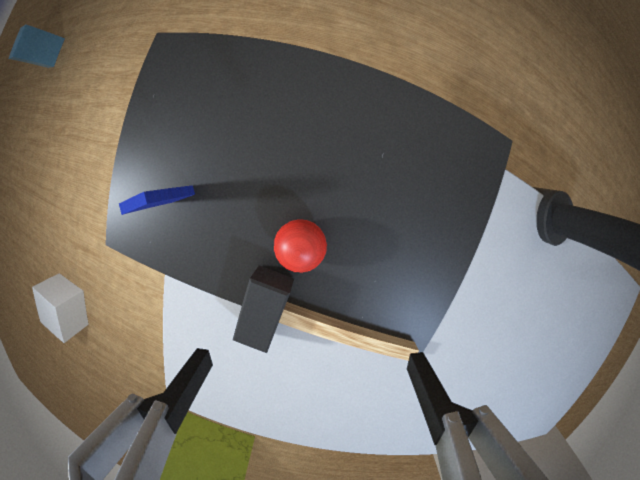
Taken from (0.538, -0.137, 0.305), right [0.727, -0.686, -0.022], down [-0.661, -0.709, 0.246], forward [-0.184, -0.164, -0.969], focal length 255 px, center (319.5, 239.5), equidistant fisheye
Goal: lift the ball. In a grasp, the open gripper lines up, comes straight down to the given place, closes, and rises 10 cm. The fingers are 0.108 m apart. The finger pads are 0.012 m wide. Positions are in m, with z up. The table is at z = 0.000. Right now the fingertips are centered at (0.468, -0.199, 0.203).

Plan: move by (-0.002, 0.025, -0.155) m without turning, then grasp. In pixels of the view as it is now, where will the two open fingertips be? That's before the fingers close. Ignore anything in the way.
(250, 250) and (350, 250)

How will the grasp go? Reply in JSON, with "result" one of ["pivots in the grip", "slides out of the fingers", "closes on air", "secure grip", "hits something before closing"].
{"result": "slides out of the fingers"}

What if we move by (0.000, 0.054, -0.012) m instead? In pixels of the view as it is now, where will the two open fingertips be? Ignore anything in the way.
(153, 282) and (341, 289)

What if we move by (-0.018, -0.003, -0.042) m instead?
(222, 335) and (374, 339)
